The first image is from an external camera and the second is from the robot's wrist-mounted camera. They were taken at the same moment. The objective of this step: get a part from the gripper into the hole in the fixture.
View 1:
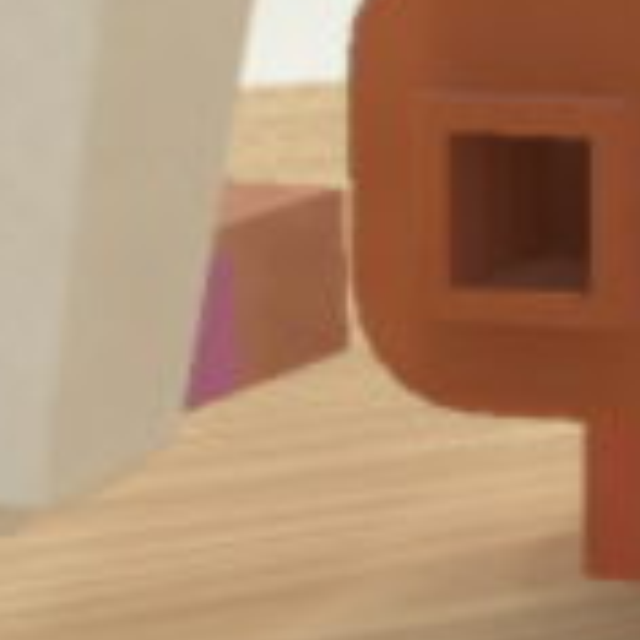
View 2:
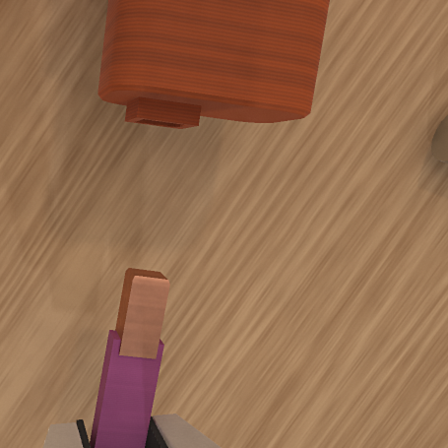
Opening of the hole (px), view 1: (517, 213)
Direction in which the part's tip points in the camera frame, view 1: [0.36, -0.23, 0.90]
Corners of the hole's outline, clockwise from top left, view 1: (445, 131), (589, 138), (590, 295), (447, 286)
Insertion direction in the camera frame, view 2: [0.12, -0.98, -0.16]
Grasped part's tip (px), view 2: (148, 273)
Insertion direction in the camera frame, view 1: [0.33, -0.19, 0.93]

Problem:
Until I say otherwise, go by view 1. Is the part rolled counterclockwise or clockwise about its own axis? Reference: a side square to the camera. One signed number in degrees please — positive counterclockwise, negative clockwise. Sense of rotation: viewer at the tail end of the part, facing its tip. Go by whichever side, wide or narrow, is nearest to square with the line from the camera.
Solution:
-20

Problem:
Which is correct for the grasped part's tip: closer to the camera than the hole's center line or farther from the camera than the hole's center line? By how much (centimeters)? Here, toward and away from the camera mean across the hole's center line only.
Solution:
Closer, 0.16 cm

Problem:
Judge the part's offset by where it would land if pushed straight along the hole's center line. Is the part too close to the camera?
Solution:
Yes.
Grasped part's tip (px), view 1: (281, 260)
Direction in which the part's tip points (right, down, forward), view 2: [0.16, -0.97, -0.20]
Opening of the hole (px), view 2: (160, 123)

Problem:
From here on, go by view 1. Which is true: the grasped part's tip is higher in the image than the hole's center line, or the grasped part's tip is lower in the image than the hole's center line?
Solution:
Higher

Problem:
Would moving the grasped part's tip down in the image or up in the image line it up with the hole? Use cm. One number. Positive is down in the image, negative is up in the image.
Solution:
0.08
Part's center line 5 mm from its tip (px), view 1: (228, 278)

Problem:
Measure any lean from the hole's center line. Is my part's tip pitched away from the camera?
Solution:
No.

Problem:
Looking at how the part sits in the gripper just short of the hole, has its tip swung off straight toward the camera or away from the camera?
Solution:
Its tip has swung 3° toward the camera.
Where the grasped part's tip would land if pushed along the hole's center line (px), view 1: (539, 191)
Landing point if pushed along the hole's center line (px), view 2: (168, 124)
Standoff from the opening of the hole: 3.04 cm
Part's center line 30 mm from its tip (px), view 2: (123, 406)

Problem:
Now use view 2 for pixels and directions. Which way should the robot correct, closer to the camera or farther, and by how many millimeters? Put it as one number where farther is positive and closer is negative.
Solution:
+0.9 mm
